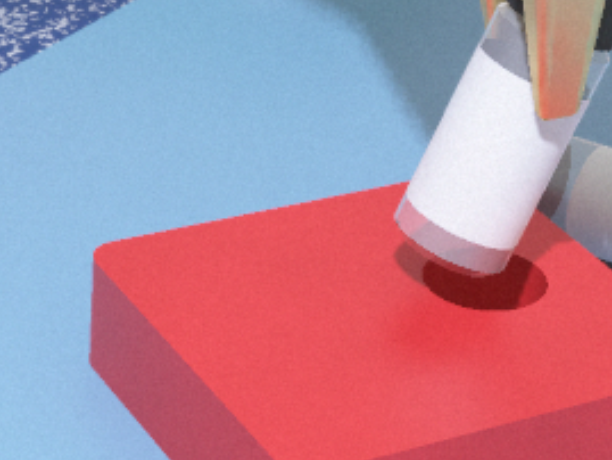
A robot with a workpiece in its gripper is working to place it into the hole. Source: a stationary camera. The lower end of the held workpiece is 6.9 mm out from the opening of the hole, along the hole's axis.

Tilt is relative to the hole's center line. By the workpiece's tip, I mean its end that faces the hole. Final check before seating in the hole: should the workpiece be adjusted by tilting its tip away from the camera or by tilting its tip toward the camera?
It should be adjusted by tilting its tip 9.8° away from the camera.
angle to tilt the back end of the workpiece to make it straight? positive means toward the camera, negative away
+9.8°
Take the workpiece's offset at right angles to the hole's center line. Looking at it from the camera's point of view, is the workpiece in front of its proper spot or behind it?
front
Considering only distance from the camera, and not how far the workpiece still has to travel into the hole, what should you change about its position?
Move it farther from the camera
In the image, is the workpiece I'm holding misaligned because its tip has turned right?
No
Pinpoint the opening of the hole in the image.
(484, 278)
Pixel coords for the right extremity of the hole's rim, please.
(547, 285)
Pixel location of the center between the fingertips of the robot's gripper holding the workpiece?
(532, 81)
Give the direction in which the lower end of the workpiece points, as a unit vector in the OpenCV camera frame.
[-0.43, 0.87, 0.24]
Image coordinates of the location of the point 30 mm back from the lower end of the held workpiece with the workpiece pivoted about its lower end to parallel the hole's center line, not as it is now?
(460, 95)
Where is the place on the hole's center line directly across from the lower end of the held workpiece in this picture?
(488, 244)
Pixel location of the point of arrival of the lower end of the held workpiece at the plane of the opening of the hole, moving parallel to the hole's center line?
(441, 284)
